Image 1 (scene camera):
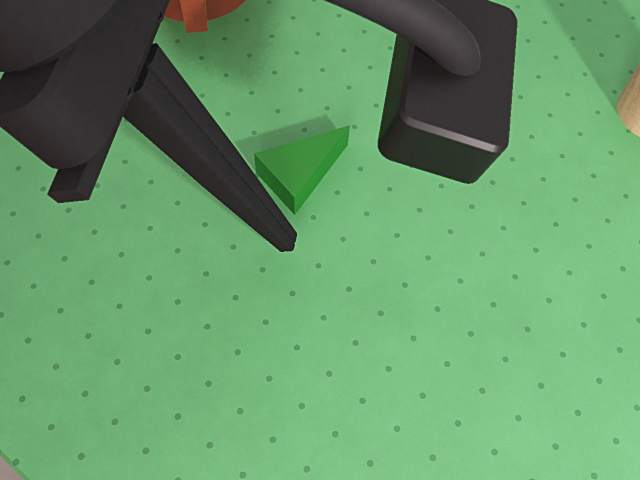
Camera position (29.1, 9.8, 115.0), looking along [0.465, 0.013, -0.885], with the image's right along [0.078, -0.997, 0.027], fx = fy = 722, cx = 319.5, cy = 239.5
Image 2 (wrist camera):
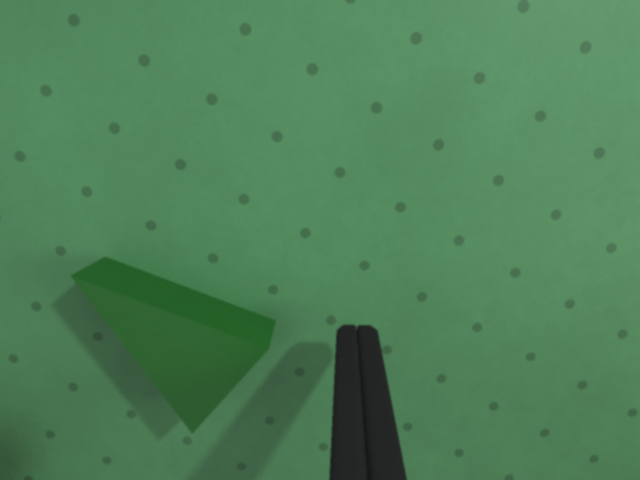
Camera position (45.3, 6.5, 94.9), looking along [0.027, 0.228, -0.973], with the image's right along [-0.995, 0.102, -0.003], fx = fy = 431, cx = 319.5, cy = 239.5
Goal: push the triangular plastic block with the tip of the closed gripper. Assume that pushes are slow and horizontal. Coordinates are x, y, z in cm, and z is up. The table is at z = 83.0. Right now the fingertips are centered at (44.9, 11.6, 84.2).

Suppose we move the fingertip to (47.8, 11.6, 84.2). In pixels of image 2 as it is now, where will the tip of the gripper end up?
(247, 340)

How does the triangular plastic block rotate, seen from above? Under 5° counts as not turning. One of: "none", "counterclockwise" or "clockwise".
none

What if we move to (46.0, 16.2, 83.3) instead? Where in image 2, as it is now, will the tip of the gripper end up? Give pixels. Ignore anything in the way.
(331, 456)
